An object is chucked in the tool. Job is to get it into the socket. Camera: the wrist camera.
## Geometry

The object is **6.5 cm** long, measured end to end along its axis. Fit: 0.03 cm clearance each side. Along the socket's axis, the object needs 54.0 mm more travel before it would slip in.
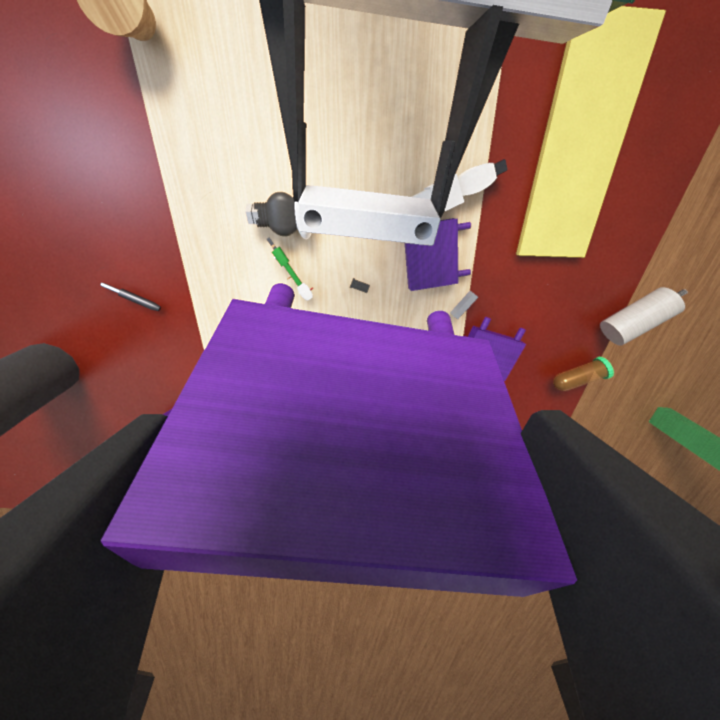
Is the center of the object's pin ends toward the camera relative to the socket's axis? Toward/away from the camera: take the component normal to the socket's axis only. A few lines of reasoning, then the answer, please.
Leading end at (362, 305), socket at (368, 225)
Gap along the axis ≈ 54.0 mm
Pushed straight in, it lands at (362, 232)
Its miss has a component of 6.7 px away from the camera
Scale that way ≈ 2.48 px/mm
Offset = 6.7 / 2.48 = 2.7 mm
=> no

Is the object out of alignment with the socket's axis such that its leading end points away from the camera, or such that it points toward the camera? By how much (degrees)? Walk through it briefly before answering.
If it were straight, the object would be seen about 34° from end-on
It's seen about 36° from end-on
Its tail end leans 36 - 34 = 2° away from the camera, so its leading end points toward the camera
=> toward, 2°

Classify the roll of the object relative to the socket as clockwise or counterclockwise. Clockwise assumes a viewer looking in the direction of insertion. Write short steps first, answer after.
Across its leading end, its midline runs from (271, 290) to (448, 320)
Matched to the socket, that would run from (271, 295) to (450, 315)
So it's rolled about 4° clockwise
=> clockwise

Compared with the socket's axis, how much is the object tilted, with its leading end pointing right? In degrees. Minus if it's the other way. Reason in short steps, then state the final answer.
Leading end at (362, 305)
50 mm back along its center line: (354, 474)
If it were straight, that would be at (363, 468)
The difference has a component of 10.0 px left
At about 5.72 px/mm, that's 10.0 / 5.72 = 1.7 mm
Its tail end leans asin(1.7 / 50) = 2° that way, so its leading end points right
=> 2

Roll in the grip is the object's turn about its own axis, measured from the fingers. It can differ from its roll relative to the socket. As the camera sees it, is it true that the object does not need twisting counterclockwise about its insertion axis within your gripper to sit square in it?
No

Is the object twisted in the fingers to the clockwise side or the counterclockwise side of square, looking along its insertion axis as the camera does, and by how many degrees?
the clockwise side, 10 degrees

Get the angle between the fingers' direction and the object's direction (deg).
5°

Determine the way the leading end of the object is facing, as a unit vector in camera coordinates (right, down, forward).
[0.03, -0.72, 0.69]
